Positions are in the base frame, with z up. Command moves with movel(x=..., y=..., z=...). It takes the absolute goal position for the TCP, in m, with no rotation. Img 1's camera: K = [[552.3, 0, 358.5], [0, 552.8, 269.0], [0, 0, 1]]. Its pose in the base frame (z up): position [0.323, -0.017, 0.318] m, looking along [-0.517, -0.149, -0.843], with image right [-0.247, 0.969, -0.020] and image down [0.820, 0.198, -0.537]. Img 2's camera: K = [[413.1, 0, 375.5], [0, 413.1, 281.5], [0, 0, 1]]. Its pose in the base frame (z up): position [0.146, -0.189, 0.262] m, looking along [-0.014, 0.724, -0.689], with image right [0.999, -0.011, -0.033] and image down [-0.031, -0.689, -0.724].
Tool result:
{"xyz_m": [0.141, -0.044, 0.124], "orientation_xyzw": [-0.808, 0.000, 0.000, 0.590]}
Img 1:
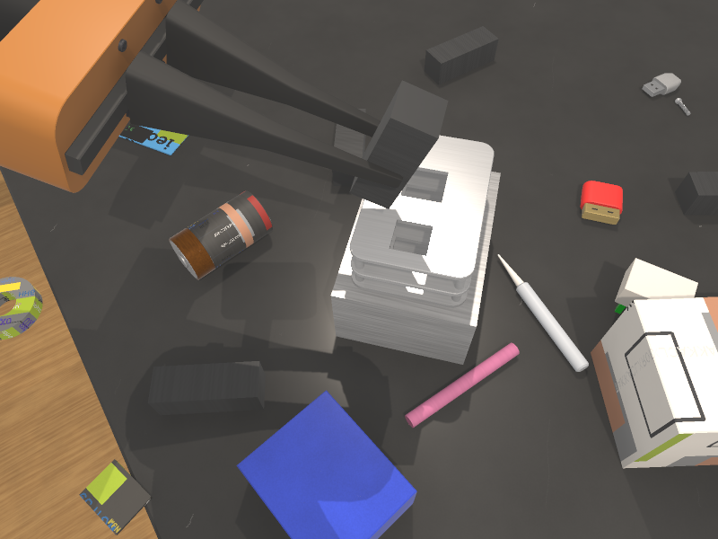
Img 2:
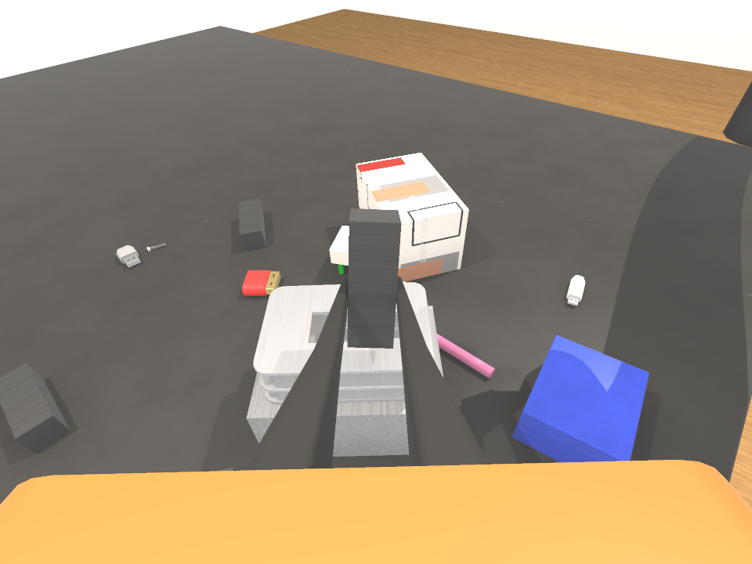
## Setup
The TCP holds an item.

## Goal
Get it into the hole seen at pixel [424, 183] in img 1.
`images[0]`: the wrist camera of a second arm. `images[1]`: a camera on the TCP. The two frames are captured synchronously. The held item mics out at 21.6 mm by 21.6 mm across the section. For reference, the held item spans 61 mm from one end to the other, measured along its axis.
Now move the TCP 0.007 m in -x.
movel(x=0.134, y=-0.044, z=0.124)
